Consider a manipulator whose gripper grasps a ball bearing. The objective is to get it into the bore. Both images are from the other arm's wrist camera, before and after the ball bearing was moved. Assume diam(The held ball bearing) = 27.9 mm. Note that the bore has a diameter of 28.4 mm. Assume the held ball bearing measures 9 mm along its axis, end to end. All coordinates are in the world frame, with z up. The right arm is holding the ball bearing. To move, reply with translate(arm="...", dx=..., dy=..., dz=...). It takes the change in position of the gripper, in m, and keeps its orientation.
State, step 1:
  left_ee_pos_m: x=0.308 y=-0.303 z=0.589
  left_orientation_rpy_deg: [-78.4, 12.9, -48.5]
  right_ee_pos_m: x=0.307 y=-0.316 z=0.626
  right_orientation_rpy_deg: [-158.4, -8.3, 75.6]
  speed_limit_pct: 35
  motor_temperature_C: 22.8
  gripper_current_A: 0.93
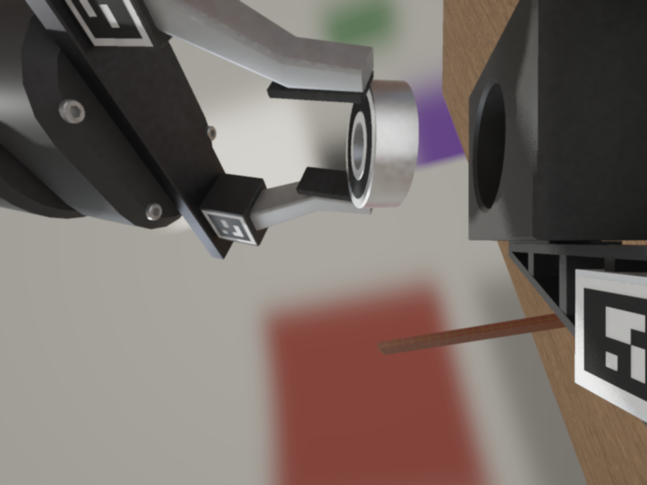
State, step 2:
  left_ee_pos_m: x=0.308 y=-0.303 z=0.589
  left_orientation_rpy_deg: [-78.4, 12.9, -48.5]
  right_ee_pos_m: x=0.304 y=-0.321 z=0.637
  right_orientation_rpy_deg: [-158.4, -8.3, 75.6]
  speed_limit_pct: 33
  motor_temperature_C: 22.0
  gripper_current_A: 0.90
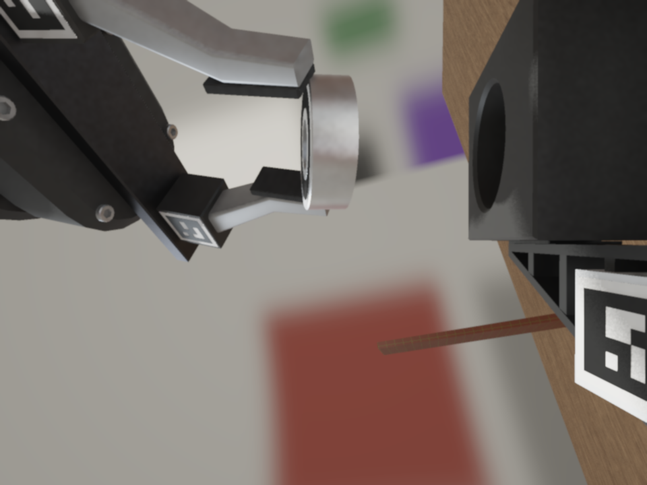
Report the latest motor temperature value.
22.0 C
